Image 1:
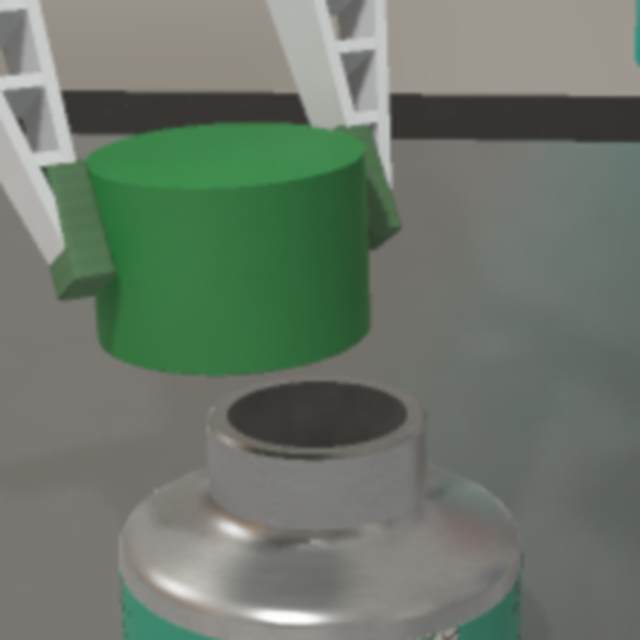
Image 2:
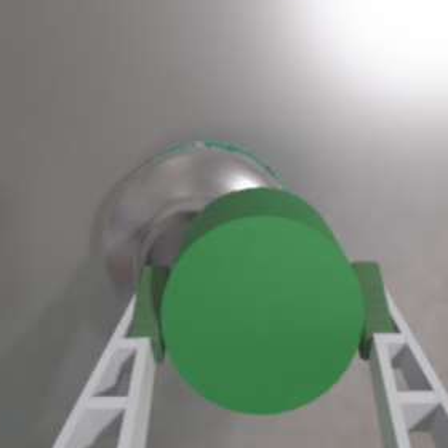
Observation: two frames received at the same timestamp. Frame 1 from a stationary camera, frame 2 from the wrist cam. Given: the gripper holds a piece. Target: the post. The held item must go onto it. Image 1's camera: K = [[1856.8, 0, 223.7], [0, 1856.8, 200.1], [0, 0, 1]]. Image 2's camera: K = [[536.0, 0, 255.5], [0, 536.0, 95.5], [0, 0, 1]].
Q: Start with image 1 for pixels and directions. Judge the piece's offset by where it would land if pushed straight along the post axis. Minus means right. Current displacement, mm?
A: 12.0 mm
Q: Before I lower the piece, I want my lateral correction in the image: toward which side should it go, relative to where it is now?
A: The right.
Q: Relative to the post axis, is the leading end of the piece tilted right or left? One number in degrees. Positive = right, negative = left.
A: 1
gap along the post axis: 18.8 mm
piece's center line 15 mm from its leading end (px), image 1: [228, 228]
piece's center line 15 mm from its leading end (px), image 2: [260, 292]
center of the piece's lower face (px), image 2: [258, 267]
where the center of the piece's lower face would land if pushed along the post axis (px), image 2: [257, 243]
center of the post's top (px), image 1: [316, 413]
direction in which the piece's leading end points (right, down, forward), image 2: [-0.03, -0.05, 1.00]
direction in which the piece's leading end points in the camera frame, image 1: [0.05, 0.97, 0.25]
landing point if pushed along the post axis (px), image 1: [237, 451]
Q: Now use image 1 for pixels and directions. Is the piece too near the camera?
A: Yes
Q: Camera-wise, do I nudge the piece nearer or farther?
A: farther
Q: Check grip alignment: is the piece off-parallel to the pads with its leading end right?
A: yes
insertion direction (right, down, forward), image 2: [-0.01, -0.03, 1.00]
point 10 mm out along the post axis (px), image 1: [315, 351]
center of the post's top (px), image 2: [194, 270]
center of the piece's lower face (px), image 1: [234, 329]
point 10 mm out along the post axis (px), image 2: [190, 284]
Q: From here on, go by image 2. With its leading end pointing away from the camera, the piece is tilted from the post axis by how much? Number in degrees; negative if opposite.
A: -1
